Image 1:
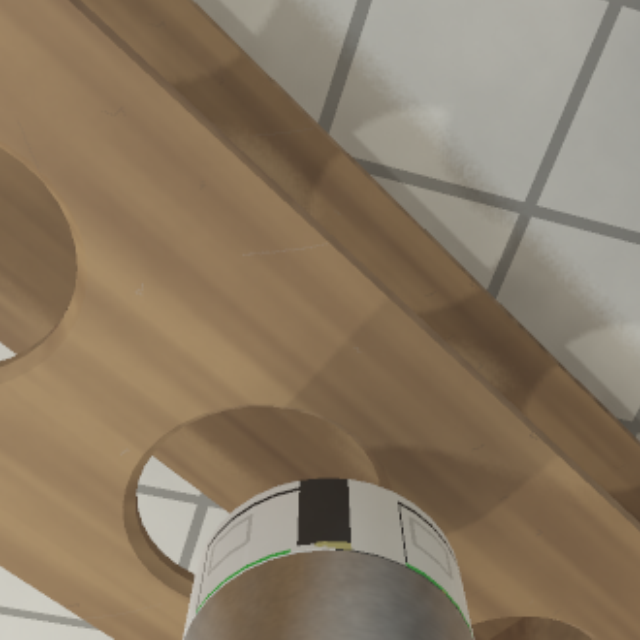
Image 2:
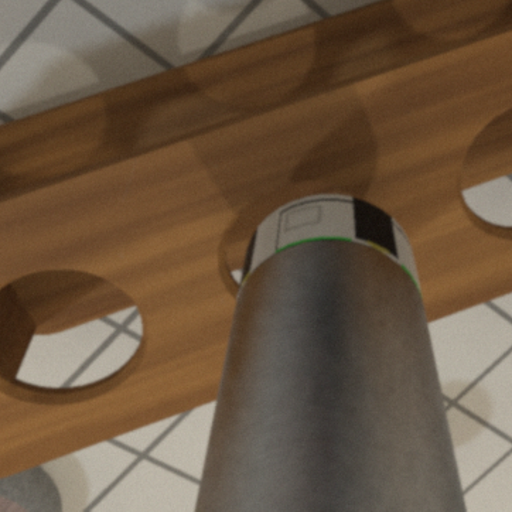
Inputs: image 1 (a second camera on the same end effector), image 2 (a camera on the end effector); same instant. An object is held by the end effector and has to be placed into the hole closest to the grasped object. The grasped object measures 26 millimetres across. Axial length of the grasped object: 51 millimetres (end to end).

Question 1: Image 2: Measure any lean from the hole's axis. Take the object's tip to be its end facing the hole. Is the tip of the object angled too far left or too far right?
Too far right
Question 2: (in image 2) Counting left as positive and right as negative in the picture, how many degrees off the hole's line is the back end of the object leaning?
8°
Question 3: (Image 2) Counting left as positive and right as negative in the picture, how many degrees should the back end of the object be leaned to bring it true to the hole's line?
-8°
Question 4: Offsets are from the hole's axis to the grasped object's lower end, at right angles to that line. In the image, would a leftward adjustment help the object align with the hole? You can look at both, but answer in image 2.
Yes
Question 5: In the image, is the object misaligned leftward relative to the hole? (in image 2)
No
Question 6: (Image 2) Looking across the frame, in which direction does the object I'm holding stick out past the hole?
To the right.
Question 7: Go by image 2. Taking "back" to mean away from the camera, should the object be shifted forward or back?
back
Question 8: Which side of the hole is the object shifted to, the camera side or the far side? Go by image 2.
The camera side, 6 mm.
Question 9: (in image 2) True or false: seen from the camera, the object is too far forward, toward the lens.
True
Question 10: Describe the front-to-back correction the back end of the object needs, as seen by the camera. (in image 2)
Leaning away from the camera
